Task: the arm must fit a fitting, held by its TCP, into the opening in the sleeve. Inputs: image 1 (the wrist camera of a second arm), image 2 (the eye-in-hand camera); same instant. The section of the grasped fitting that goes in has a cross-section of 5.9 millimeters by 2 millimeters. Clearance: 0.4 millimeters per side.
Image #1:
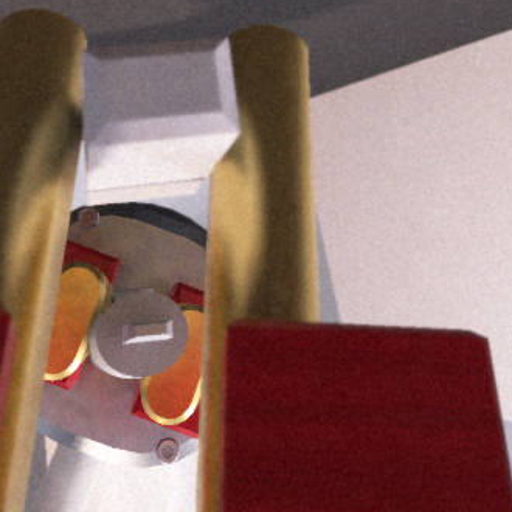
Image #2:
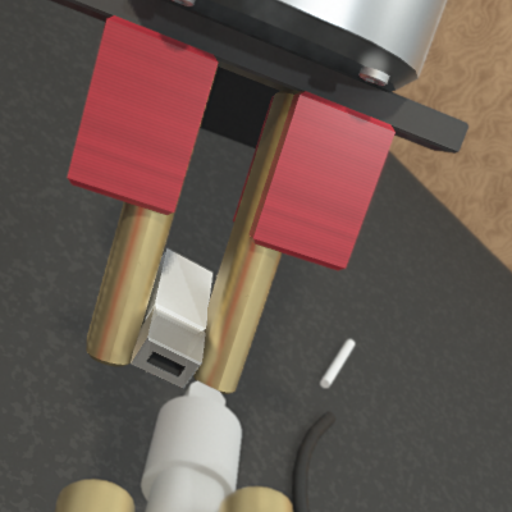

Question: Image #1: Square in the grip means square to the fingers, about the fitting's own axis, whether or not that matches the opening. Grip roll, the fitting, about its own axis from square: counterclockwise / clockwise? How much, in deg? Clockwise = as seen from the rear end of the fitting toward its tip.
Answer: 25° clockwise
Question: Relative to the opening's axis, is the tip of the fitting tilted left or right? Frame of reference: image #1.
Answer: right
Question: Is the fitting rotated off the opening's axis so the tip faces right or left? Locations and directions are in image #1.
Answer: right
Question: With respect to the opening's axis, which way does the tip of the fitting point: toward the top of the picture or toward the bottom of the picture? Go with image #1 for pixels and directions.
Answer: up
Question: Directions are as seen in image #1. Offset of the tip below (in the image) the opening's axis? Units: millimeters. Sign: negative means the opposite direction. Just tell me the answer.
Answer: 16.6
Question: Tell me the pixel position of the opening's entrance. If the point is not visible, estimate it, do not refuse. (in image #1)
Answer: (138, 164)
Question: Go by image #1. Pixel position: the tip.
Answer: (151, 329)
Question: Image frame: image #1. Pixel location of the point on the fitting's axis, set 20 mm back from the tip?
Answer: (134, 337)
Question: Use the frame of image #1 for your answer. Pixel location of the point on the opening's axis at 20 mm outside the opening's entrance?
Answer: (130, 191)
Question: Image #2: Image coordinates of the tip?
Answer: (206, 389)
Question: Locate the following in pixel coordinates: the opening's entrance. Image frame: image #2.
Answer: (165, 364)
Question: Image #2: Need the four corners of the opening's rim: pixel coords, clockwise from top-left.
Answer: (153, 352), (185, 367), (178, 377), (146, 362)
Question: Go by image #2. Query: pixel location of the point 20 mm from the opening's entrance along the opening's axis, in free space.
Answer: (153, 435)
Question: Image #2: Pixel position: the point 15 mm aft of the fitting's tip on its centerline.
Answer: (195, 451)
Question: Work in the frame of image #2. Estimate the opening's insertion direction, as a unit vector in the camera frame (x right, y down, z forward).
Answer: [0.00, -0.66, 0.76]
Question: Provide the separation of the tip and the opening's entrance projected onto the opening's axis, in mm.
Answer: 24.1
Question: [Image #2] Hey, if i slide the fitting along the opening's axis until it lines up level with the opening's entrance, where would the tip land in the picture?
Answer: (215, 304)
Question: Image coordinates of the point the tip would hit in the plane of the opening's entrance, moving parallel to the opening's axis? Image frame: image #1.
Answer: (166, 327)
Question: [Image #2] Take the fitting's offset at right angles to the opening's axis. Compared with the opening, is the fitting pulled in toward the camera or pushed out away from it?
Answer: Pulled in
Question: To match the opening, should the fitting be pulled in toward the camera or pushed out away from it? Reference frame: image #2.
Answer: Pushed out
